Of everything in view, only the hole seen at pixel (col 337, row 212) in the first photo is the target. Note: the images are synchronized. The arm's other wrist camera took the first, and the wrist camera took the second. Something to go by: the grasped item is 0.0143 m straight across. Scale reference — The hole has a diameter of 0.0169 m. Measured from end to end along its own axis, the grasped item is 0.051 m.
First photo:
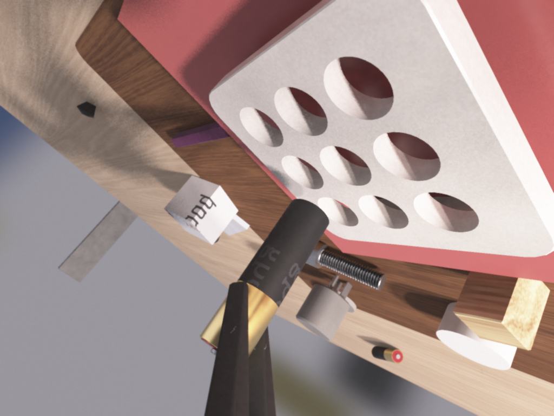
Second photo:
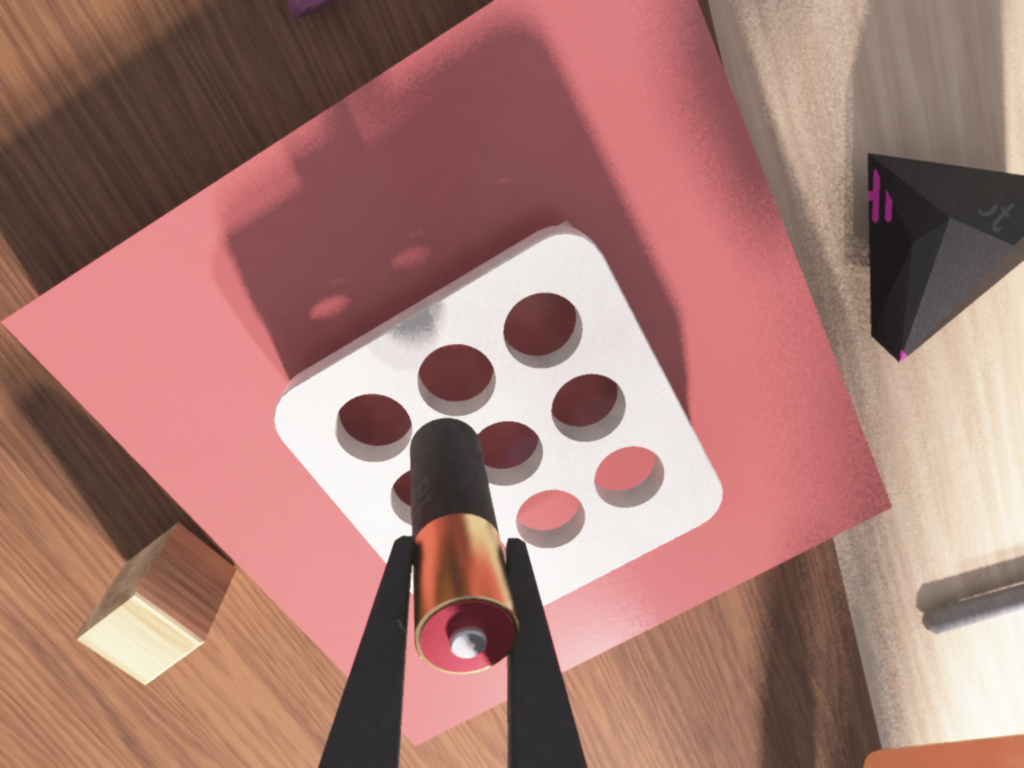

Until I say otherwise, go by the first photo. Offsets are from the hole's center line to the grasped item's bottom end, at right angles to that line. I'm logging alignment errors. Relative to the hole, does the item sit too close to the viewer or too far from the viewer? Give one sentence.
It sits too close to the viewer.
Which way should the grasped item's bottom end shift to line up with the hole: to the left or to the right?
right
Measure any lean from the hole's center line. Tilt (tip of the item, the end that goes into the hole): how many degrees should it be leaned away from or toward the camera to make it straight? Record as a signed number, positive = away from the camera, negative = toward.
-4°
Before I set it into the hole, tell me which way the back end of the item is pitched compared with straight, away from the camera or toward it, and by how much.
Toward the camera by 4°
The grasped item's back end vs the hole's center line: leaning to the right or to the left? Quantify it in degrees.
right, 1°
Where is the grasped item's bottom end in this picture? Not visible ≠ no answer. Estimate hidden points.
x=310, y=212
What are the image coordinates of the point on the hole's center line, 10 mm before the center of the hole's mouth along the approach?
x=324, y=233
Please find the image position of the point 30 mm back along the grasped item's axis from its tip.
x=260, y=289
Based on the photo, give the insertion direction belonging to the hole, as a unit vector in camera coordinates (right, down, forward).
[0.54, -0.77, 0.35]
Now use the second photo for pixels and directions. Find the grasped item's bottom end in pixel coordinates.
x=445, y=447
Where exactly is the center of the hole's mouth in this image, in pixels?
x=373, y=428
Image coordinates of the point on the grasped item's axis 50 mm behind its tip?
x=467, y=638
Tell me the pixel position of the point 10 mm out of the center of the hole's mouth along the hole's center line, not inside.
x=368, y=451
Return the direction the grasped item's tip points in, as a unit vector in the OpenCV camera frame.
[-0.15, -0.43, 0.89]
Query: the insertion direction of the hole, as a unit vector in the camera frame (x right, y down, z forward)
[-0.09, -0.39, 0.91]
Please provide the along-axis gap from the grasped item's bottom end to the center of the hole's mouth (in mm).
11.6 mm
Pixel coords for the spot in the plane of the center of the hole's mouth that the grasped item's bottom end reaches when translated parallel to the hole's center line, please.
x=445, y=422
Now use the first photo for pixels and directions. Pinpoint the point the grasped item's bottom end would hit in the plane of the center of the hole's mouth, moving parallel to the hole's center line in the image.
x=327, y=186
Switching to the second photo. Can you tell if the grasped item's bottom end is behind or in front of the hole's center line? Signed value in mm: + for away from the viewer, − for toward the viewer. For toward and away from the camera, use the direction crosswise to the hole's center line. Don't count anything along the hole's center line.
-3.3
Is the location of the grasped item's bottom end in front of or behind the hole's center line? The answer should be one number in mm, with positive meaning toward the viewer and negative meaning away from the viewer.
+3.3
